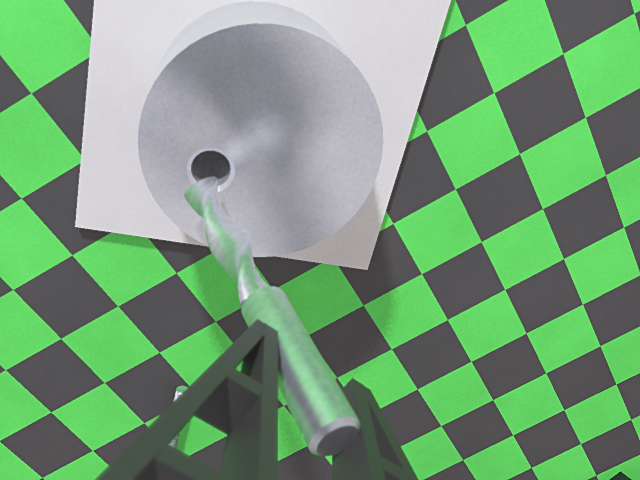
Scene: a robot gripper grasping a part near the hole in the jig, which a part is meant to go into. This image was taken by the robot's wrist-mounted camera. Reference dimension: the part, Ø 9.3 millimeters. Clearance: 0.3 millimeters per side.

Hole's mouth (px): (210, 170)
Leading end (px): (200, 187)
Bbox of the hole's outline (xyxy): [190, 151, 230, 188]
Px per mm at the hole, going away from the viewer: 3.8
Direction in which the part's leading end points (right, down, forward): [-0.42, -0.59, 0.69]
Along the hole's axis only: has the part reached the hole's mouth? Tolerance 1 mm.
No
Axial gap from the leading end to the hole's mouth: 5.0 mm
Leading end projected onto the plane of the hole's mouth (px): (201, 180)
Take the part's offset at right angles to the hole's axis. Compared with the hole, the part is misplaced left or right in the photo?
Left
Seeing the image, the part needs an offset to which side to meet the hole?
The right
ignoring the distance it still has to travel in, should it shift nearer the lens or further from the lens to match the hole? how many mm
nearer the lens, 2.7 mm
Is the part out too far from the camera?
Yes
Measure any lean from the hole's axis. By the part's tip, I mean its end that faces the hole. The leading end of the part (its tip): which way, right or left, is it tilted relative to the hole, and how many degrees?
Left, 19°
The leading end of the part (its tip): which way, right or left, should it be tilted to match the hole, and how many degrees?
Right, 19°
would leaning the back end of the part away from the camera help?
no
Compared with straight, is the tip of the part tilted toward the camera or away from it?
The tip is tilted 10° toward the camera.
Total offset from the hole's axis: 3.4 mm
